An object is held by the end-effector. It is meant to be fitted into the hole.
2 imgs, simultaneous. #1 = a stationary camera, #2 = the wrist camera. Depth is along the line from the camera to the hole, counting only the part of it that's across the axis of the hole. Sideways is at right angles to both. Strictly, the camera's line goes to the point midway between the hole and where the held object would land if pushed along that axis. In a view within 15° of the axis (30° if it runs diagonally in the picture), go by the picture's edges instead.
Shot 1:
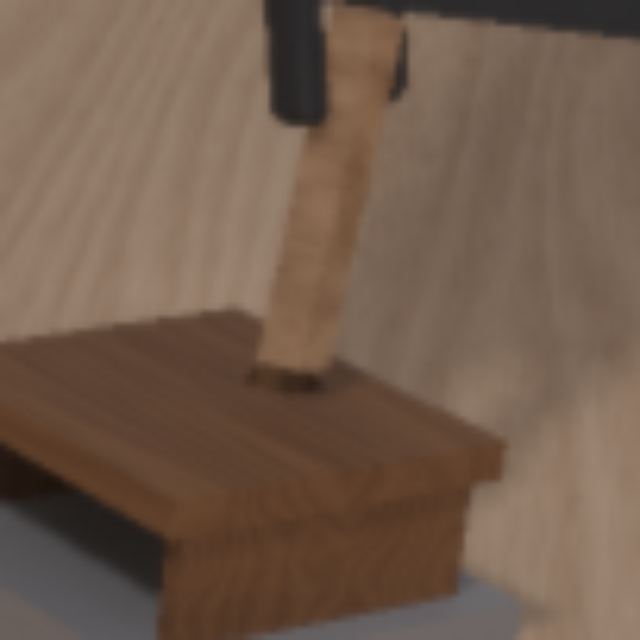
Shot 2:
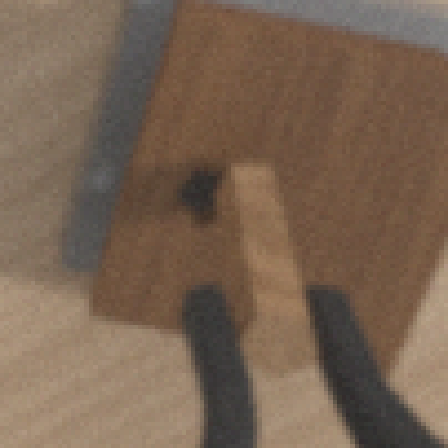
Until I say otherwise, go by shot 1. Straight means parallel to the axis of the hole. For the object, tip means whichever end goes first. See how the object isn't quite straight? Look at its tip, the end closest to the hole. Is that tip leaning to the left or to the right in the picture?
Left
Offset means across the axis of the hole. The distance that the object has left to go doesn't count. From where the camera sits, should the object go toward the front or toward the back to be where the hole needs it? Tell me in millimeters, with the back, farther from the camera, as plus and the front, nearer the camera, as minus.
+7.4 mm
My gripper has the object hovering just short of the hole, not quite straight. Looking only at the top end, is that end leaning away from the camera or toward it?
Away from the camera.
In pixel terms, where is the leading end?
[290, 360]
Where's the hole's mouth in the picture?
[284, 380]
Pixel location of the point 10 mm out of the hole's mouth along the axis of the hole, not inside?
[292, 314]
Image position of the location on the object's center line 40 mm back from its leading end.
[350, 81]
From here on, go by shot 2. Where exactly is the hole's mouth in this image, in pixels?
[207, 198]
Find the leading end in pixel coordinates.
[247, 188]
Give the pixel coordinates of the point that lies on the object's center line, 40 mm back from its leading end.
[271, 308]
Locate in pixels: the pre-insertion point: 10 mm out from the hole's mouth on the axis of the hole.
[216, 224]
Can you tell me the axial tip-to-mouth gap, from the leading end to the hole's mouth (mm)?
5.6 mm
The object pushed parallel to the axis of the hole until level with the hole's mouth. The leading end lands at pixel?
[241, 174]
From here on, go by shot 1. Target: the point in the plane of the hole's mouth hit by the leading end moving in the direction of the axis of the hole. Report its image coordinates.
[285, 397]
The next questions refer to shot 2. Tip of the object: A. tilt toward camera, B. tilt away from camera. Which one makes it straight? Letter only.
A
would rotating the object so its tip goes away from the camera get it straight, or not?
no
